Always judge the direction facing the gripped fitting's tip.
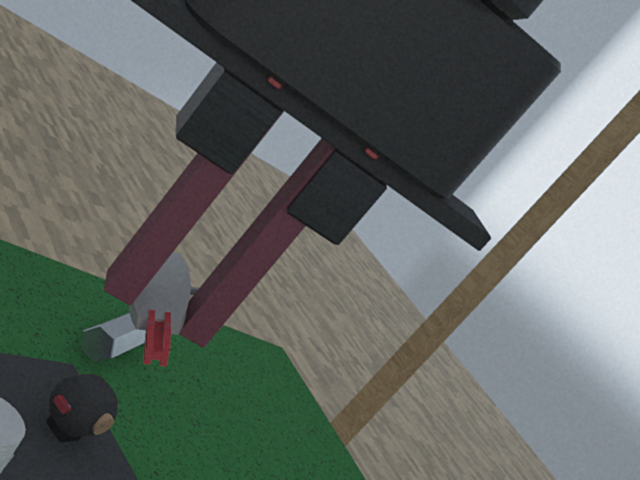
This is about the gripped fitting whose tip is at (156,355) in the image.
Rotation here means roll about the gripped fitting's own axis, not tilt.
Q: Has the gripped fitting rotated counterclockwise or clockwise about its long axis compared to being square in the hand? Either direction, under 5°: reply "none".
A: counterclockwise
